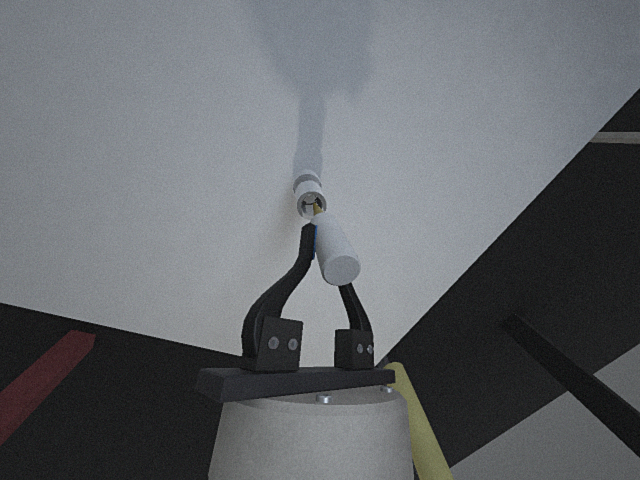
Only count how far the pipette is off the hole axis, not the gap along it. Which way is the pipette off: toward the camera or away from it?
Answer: Toward the camera, 1 mm.
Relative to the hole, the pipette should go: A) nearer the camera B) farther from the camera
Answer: B
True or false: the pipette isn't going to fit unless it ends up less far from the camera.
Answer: False
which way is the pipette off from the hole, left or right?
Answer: right
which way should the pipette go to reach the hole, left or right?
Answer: left
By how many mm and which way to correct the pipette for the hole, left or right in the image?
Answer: 2 mm left
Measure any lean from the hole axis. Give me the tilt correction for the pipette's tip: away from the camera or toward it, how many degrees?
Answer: Away from the camera, 3°
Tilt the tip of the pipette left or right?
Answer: Right
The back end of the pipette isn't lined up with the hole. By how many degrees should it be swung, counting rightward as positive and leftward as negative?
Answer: -2°
